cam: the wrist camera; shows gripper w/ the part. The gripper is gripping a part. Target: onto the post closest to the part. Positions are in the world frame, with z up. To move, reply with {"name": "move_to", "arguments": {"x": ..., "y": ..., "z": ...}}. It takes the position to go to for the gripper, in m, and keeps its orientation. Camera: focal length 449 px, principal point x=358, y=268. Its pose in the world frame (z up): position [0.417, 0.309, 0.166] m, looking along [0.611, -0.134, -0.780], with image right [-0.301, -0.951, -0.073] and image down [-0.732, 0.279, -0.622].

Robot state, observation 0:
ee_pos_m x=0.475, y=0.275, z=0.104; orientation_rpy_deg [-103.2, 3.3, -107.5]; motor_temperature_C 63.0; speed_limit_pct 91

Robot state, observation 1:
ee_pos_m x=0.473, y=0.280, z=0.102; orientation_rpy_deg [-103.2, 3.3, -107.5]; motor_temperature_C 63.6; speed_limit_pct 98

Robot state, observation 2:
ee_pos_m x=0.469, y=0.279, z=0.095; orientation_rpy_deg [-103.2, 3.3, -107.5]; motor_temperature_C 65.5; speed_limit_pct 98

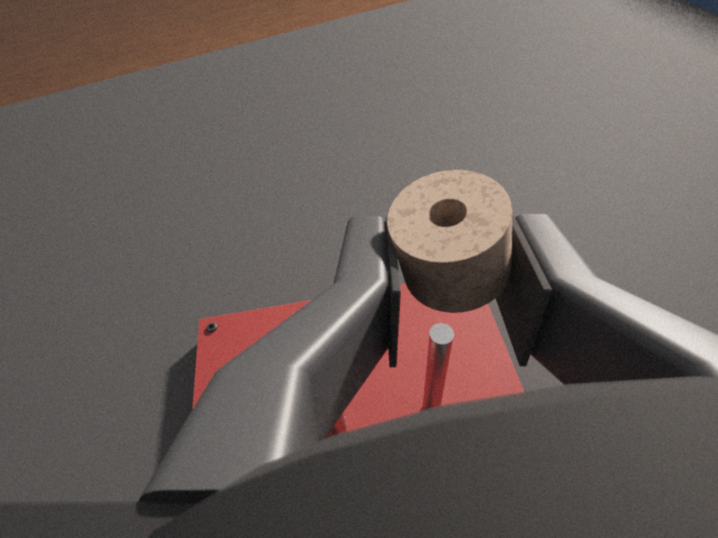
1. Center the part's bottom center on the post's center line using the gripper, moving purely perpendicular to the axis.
{"name": "move_to", "arguments": {"x": 0.472, "y": 0.278, "z": 0.095}}
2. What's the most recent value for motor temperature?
65.5 C
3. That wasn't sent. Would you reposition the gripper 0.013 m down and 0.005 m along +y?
{"name": "move_to", "arguments": {"x": 0.469, "y": 0.284, "z": 0.082}}
